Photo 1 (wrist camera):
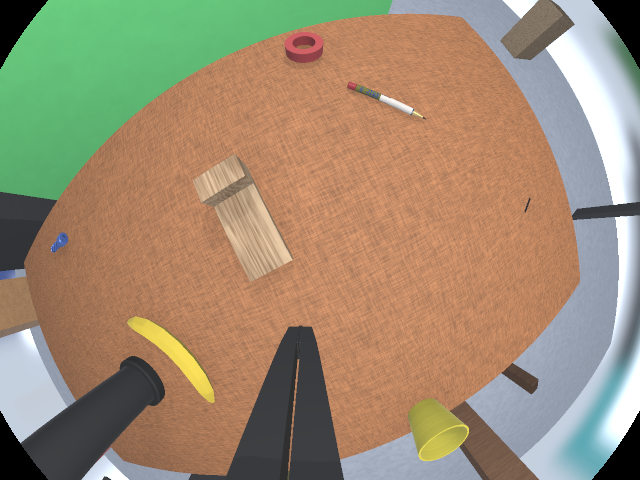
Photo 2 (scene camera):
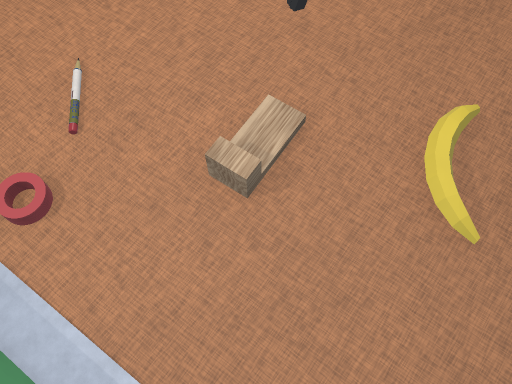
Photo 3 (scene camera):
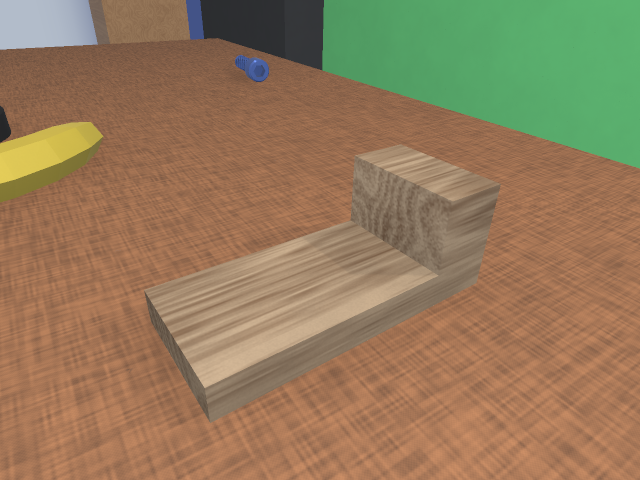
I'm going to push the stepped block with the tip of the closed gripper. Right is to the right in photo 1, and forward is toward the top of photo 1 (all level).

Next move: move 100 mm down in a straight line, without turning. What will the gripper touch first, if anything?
Nothing
